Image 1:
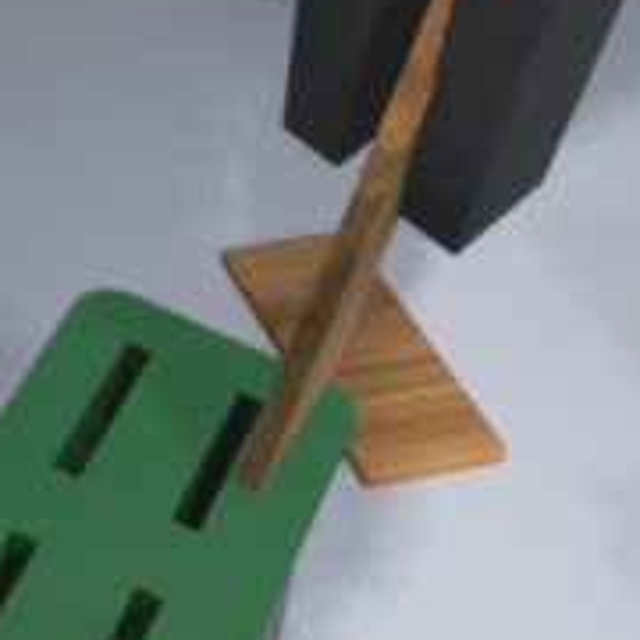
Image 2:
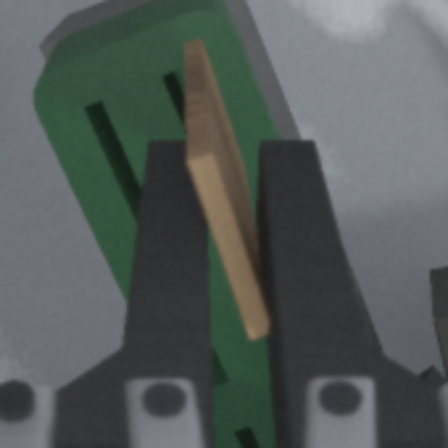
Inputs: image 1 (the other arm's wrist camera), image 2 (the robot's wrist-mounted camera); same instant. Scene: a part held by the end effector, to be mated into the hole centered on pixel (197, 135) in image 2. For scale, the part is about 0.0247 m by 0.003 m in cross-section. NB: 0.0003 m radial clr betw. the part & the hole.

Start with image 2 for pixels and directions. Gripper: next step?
Roll the part 4° anticlockwise, as seen from its back end. Move the part 3.6 mm to the left and 6.3 mm further from the camera. Then guide it straight in.
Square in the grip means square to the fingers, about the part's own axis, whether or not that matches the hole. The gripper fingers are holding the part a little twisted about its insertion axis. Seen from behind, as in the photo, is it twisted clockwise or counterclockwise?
Counterclockwise
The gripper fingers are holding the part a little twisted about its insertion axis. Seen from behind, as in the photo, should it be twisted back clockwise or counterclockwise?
Clockwise
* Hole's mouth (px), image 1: (219, 459)
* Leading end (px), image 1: (282, 428)
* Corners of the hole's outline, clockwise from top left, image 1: (238, 390), (265, 402), (198, 533), (170, 520)
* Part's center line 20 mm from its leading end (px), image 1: (340, 295)
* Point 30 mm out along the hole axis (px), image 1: (301, 255)
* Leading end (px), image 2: (215, 106)
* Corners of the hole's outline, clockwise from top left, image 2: (161, 76), (179, 68), (232, 193), (214, 200)
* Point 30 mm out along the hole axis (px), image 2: (201, 194)
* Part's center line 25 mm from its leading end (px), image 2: (220, 151)
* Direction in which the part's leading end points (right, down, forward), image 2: [0.00, -0.32, 0.95]
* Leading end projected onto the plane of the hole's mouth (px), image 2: (214, 100)
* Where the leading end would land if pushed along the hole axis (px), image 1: (272, 452)
